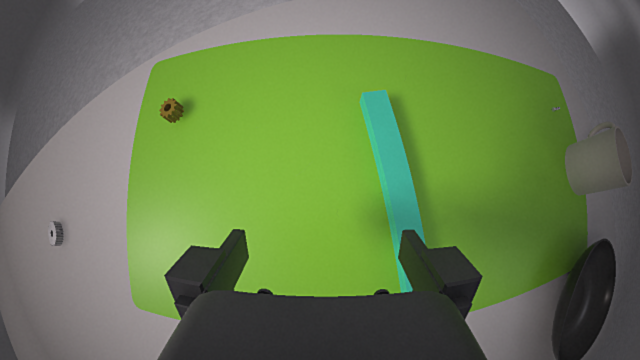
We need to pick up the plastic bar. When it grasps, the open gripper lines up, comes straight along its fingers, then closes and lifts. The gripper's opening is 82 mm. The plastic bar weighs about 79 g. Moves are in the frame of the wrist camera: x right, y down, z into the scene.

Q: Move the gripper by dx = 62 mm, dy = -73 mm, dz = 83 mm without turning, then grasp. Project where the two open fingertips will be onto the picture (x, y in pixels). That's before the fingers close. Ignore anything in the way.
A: (345, 136) and (431, 138)

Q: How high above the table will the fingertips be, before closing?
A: 13 mm

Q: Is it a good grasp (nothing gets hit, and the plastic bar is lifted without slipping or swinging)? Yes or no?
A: Yes
